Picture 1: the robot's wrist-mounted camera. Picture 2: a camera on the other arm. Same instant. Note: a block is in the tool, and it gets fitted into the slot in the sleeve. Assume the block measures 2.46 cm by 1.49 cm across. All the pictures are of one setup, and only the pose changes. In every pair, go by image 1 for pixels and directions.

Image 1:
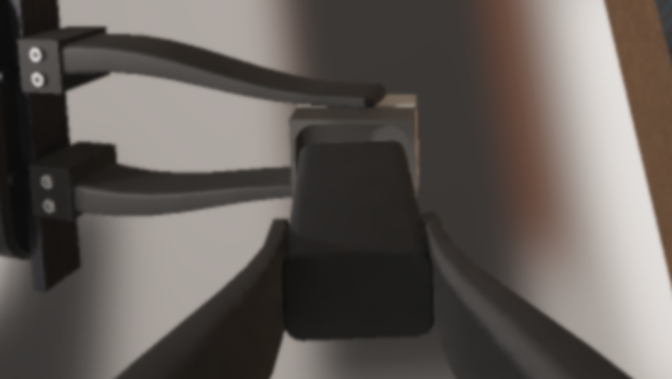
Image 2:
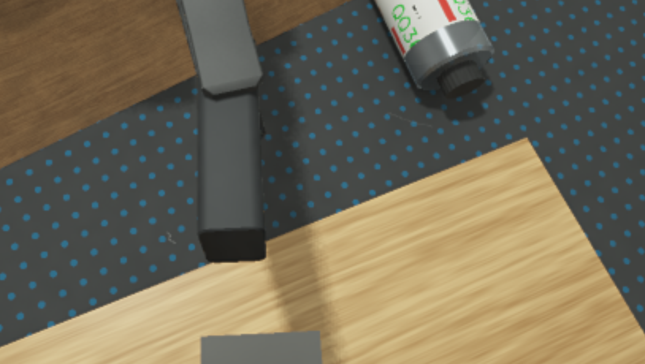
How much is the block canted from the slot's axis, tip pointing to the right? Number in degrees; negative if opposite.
-7.2

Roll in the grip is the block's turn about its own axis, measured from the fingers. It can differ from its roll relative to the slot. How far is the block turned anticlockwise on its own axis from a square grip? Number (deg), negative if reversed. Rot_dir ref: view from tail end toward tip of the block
0.0

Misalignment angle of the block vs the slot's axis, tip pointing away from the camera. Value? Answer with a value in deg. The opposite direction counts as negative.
2.2
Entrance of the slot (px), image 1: [352, 162]
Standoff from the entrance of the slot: 20.3 mm

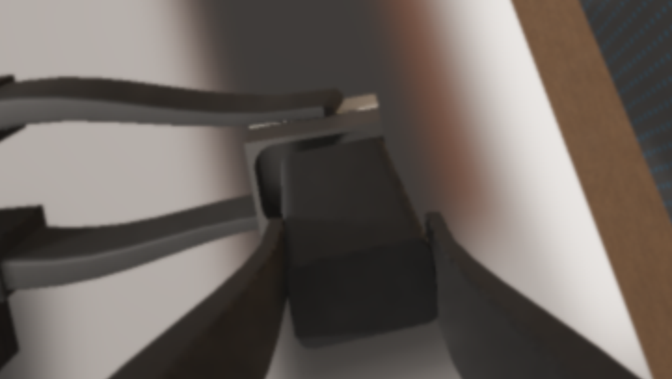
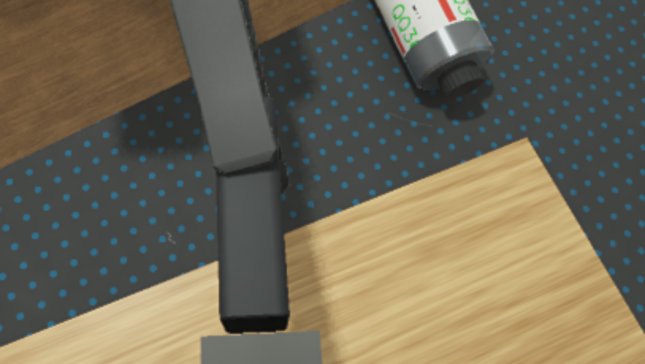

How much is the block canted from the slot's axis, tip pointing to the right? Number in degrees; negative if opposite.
-4.4

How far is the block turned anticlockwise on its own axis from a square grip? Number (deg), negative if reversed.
7.6

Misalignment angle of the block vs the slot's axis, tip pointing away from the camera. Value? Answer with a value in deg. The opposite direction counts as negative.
0.9
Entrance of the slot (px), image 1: [320, 179]
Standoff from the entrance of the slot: 2.7 mm

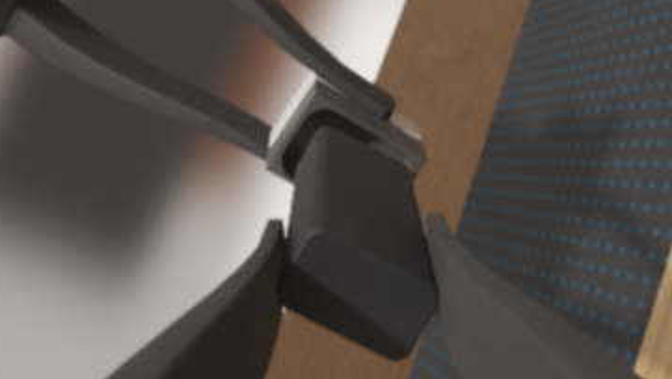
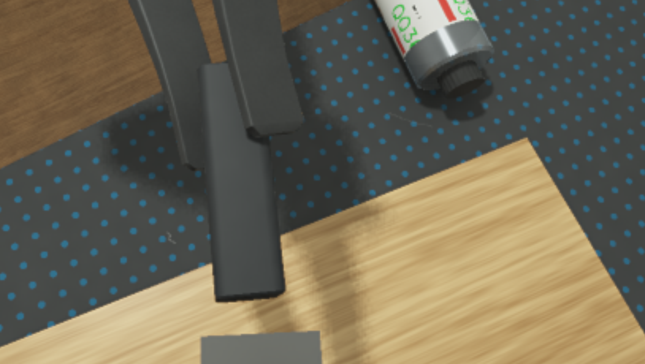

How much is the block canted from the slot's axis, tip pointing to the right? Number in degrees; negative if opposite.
1.0

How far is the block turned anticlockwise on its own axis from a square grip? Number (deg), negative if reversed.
-30.1

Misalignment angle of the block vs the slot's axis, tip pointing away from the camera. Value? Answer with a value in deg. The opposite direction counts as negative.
4.3
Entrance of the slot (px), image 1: [346, 165]
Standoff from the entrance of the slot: 8.3 mm

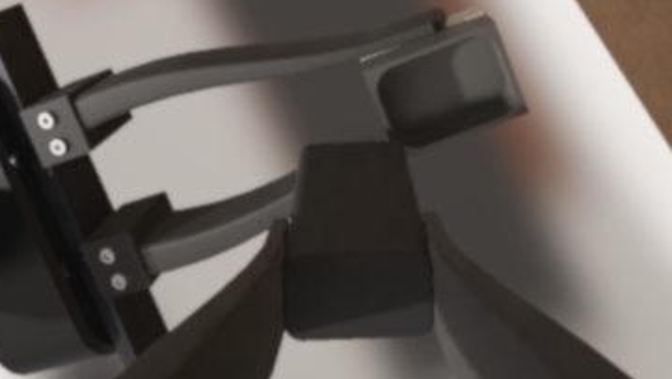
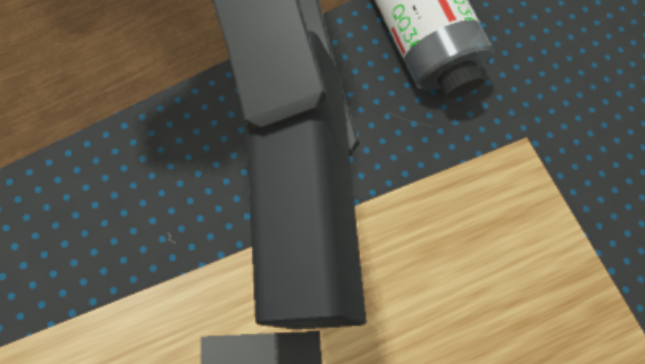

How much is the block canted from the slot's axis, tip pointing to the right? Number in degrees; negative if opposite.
0.0

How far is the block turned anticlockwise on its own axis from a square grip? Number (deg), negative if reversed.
0.0

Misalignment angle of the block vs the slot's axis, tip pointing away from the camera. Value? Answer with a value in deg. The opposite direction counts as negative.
0.0
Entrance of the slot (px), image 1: [446, 92]
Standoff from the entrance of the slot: 0.5 mm
